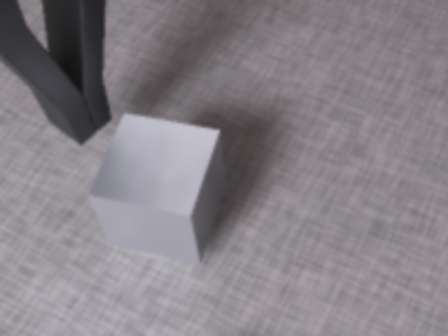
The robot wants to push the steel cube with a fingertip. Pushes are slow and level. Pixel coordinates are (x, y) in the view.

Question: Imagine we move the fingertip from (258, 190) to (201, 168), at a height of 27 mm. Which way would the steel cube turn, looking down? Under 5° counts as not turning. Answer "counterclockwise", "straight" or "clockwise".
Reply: counterclockwise
